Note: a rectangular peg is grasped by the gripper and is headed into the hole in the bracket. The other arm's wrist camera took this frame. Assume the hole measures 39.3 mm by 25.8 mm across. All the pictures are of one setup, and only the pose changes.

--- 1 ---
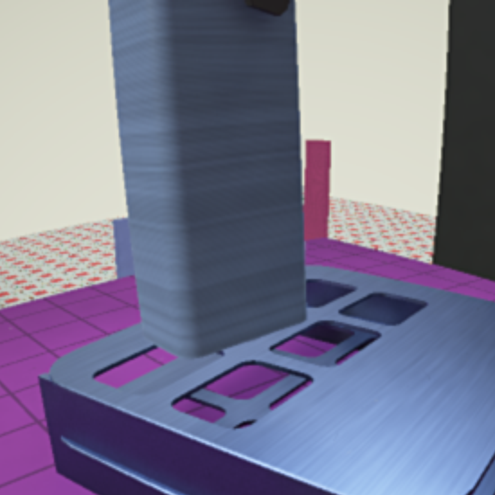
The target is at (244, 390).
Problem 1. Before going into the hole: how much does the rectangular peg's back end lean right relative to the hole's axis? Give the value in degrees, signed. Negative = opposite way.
-3
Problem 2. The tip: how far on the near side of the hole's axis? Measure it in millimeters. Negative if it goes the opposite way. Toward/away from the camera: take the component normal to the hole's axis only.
6
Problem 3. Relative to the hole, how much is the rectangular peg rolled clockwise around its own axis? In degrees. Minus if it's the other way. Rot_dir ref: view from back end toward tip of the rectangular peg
17
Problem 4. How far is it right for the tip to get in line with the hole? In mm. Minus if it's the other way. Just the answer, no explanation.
5
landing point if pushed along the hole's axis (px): (227, 401)

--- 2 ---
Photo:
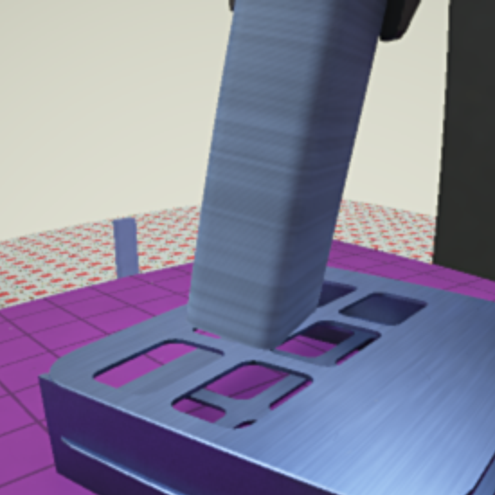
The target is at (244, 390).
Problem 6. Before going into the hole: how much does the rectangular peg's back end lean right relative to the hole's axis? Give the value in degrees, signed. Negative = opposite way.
9
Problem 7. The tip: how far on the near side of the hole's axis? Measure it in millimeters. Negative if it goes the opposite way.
-2
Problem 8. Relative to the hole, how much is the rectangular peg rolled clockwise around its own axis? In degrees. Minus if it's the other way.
-12
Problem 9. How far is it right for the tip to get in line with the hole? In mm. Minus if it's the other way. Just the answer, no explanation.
-3
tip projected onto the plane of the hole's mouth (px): (255, 387)

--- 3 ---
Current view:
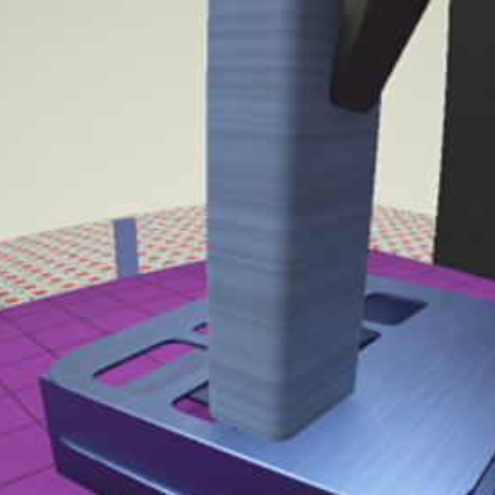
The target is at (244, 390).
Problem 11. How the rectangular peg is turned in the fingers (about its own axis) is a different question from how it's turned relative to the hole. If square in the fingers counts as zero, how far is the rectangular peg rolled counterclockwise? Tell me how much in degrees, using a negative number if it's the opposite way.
8
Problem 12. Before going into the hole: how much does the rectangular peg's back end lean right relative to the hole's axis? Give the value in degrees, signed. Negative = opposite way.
1
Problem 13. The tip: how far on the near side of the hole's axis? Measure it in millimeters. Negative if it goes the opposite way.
8
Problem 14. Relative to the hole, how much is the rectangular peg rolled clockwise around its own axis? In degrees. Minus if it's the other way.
3
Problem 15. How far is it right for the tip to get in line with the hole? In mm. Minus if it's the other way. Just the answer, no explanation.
-11
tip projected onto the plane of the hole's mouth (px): (285, 403)
